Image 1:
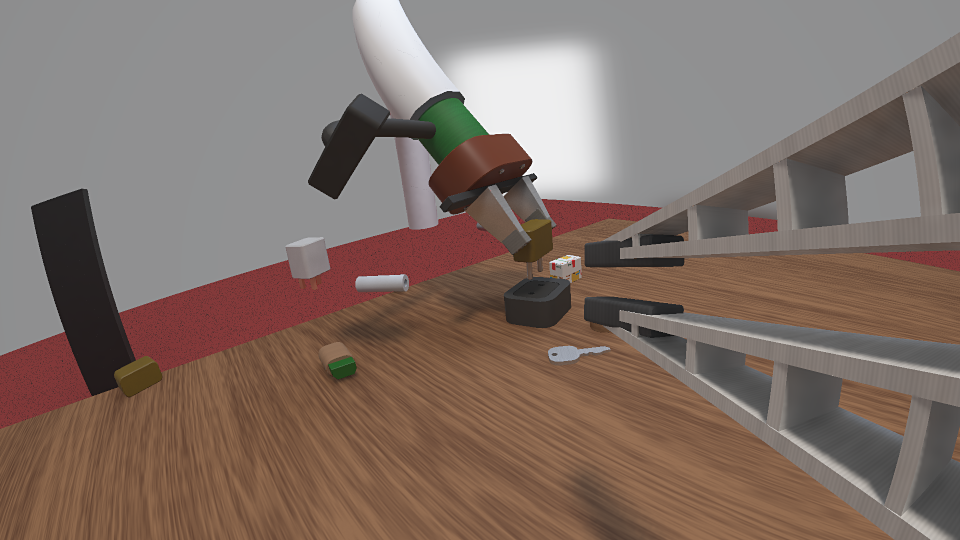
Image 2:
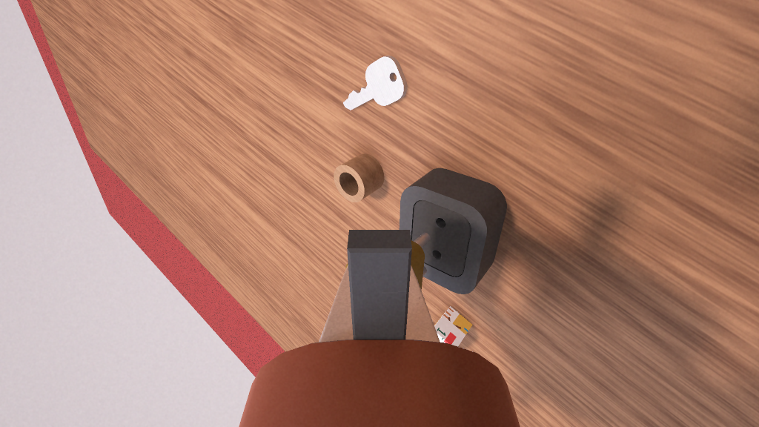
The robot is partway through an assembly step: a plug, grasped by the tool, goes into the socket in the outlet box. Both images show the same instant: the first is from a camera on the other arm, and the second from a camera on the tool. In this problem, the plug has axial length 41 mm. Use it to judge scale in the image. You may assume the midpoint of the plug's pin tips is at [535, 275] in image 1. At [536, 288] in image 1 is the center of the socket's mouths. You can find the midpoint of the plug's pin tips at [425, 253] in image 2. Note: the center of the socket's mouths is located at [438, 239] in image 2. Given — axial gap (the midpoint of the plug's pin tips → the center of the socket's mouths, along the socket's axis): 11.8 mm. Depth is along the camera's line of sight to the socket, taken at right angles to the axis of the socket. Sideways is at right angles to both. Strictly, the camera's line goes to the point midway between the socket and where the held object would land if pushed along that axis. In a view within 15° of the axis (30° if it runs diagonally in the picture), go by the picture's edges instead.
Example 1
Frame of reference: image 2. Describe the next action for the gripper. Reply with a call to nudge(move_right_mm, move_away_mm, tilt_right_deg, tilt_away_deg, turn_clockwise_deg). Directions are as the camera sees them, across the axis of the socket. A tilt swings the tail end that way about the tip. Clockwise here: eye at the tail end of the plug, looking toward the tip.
nudge(-0.1, 0.0, 1, 0, 0)

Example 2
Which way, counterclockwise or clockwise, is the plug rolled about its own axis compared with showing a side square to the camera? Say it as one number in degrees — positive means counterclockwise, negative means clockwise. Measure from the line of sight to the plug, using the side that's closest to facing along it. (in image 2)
+29
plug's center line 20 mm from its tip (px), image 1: [533, 250]
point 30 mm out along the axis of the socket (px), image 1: [533, 253]
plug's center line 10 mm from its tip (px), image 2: [412, 265]
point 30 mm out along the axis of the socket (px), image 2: [401, 276]
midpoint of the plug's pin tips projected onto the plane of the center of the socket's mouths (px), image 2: [438, 239]
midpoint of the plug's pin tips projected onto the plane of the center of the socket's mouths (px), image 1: [536, 288]
